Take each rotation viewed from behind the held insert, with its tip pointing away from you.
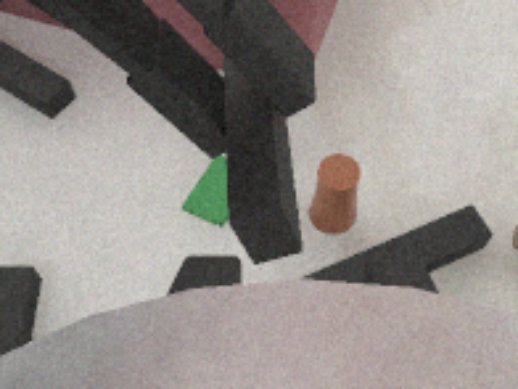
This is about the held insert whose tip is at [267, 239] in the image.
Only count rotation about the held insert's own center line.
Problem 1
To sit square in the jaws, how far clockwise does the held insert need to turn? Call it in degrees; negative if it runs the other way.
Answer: 18
